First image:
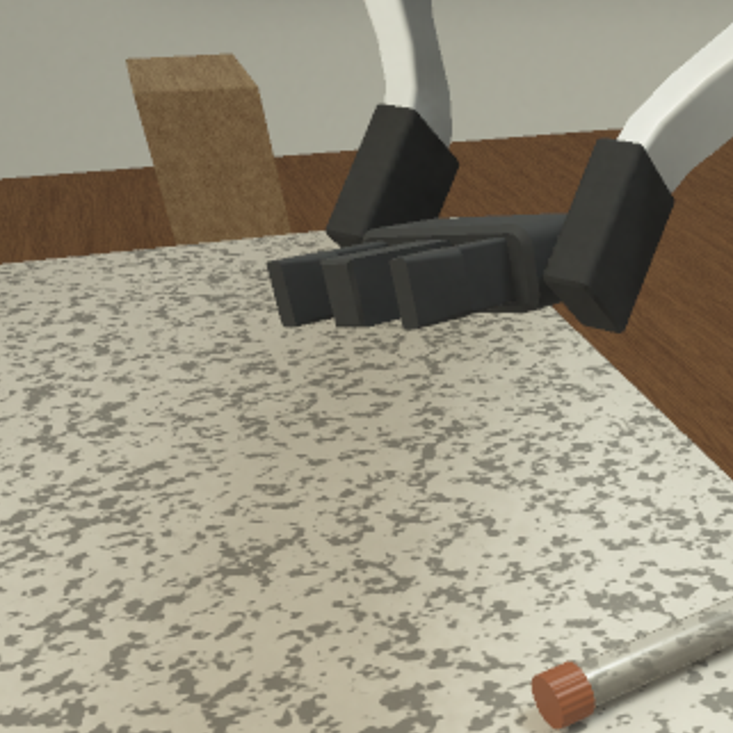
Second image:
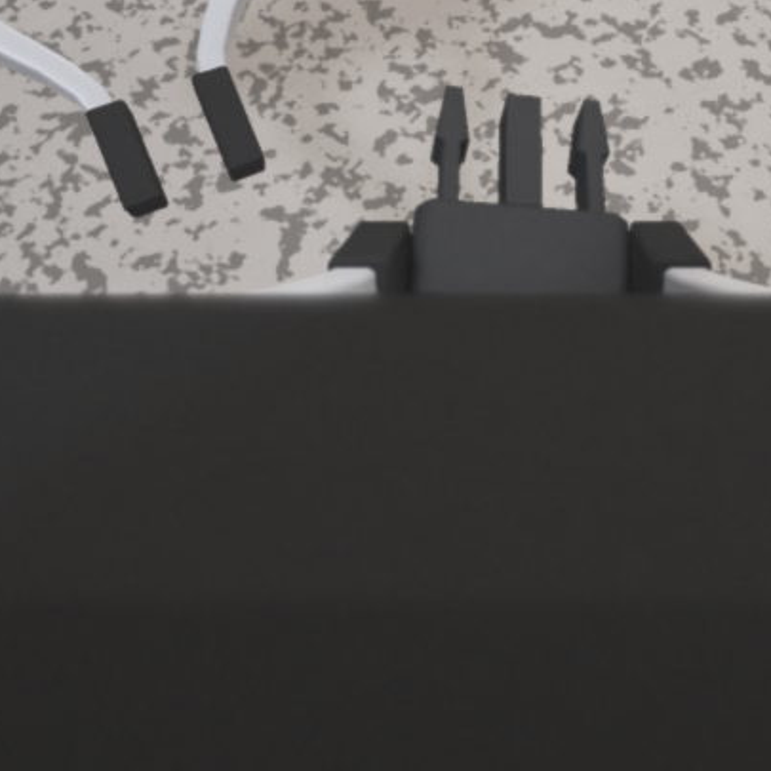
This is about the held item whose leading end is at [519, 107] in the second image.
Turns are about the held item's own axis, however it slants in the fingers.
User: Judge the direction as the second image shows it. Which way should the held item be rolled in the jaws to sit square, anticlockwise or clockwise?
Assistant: anticlockwise
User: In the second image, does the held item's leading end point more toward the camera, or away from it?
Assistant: away
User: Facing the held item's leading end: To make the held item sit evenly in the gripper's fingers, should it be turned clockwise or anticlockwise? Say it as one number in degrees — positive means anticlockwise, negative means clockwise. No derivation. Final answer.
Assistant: -10
